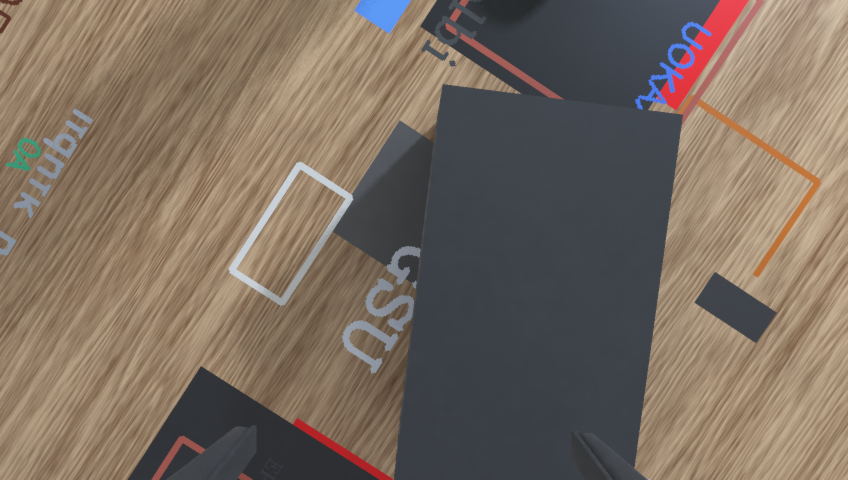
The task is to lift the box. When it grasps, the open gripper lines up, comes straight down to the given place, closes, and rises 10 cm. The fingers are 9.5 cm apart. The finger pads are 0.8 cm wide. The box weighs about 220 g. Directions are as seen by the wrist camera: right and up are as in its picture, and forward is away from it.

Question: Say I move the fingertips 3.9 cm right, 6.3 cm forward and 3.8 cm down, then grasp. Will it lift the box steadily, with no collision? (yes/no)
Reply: no

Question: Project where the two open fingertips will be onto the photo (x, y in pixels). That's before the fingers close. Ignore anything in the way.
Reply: [395, 473] and [621, 477]

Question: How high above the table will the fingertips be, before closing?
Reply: 3.9 cm
